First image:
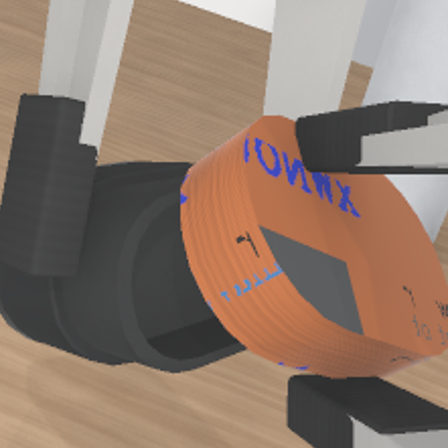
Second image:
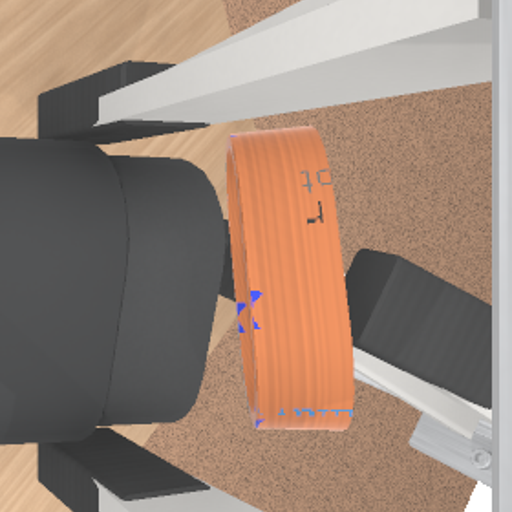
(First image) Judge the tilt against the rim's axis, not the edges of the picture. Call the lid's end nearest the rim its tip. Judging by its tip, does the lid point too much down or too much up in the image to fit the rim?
down
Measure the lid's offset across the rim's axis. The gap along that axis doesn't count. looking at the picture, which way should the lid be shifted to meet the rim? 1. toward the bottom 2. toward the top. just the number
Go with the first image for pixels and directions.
1
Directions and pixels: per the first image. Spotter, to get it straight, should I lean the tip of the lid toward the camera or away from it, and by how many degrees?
Away from the camera, 4.5°
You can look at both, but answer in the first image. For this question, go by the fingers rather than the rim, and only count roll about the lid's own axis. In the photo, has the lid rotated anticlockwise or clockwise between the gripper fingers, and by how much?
It has rotated 19.7° clockwise between the fingers.
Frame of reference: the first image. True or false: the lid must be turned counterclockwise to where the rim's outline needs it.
True
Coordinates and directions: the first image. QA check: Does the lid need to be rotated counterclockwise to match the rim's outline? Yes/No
Yes
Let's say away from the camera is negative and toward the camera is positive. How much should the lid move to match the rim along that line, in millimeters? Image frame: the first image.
+2.2 mm
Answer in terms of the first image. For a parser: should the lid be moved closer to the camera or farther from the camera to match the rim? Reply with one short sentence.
It should be moved closer to the camera.
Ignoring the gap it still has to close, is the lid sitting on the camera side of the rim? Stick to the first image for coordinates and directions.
No
